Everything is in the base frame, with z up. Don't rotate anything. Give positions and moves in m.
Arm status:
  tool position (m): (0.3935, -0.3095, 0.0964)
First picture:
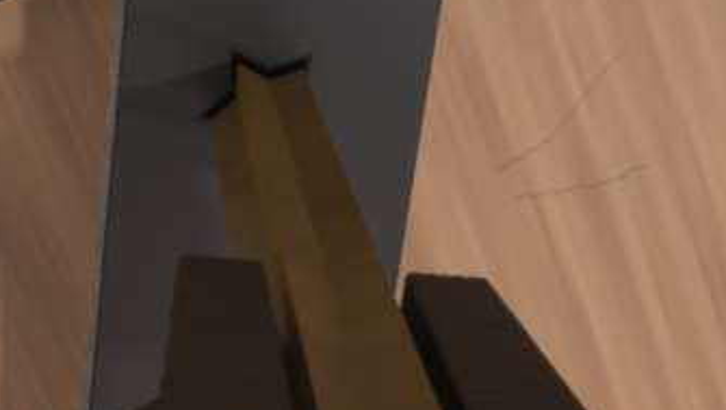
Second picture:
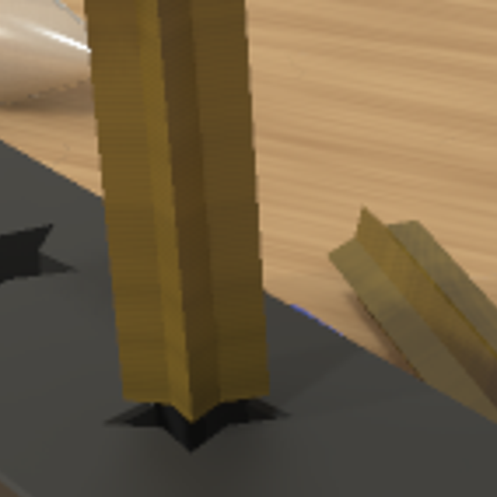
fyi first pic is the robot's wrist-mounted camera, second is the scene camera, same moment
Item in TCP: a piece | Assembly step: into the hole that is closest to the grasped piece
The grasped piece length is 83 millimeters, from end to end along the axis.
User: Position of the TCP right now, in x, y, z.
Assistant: (0.3935, -0.3095, 0.0964)
